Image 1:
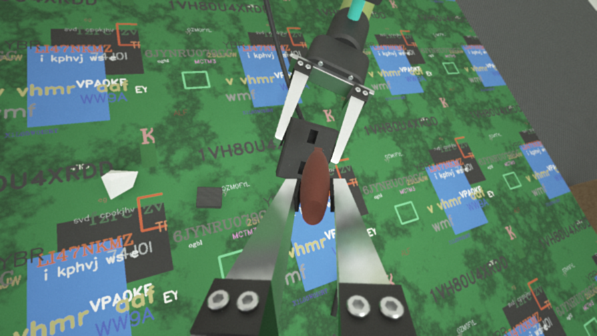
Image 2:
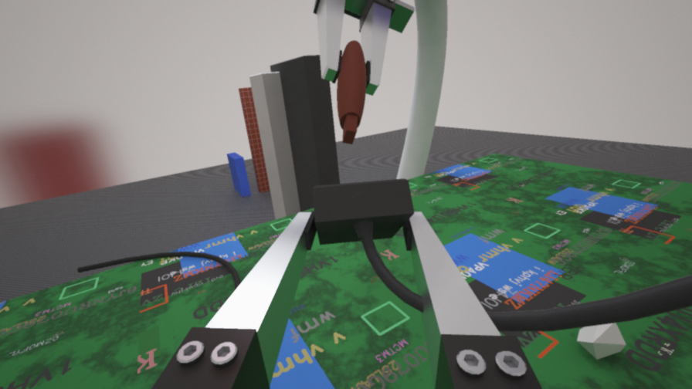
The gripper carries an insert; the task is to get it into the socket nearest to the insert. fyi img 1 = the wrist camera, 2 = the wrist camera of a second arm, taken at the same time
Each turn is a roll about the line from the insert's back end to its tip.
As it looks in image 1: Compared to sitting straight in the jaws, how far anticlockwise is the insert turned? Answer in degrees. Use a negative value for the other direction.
-9
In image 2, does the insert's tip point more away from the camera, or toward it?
Toward
